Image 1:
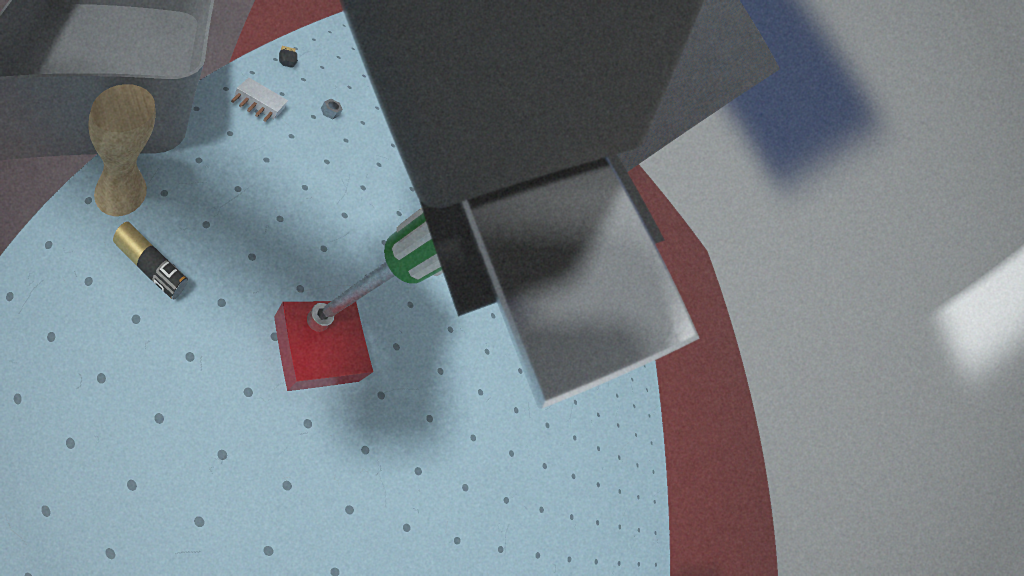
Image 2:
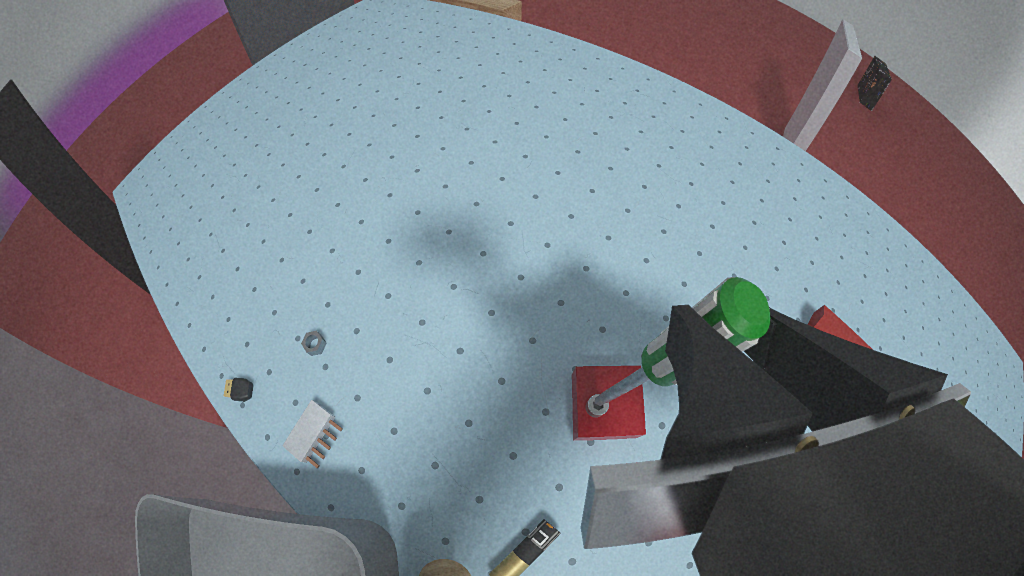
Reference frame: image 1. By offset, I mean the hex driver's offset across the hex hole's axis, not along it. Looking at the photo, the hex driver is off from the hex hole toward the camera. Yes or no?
No
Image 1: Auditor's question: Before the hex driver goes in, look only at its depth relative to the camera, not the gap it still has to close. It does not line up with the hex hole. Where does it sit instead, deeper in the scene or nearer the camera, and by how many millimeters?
Deeper in the scene, 1.3 mm
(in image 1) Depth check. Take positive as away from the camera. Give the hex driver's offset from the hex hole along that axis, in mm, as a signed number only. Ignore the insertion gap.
+1.3
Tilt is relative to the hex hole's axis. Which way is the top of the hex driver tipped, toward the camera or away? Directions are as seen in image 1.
toward
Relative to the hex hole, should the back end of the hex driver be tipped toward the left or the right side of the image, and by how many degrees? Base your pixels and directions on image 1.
Toward the left side, 6 degrees
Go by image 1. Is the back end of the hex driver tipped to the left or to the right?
right
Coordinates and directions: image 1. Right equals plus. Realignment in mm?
-1.3 mm
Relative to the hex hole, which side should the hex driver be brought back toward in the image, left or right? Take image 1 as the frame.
Left
